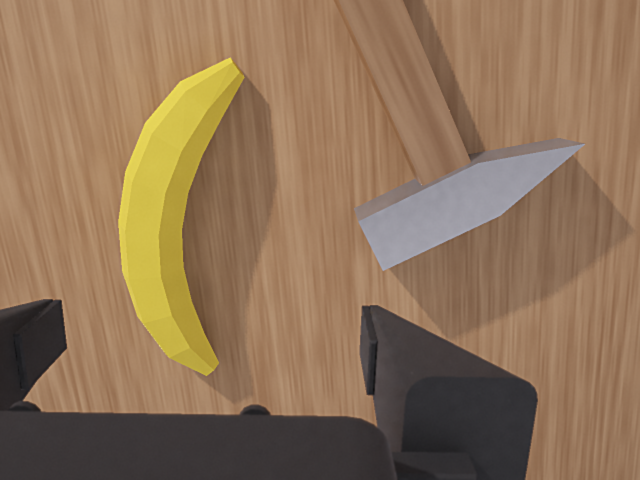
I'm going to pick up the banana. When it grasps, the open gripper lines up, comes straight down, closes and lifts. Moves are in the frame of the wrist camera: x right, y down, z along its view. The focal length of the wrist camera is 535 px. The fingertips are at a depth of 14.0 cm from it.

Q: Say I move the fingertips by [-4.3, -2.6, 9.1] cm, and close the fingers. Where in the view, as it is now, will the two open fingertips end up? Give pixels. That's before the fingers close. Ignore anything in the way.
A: [66, 230] and [245, 234]

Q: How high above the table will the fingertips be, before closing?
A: 0.8 cm

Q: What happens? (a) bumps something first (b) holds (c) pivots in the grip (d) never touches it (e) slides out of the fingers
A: b
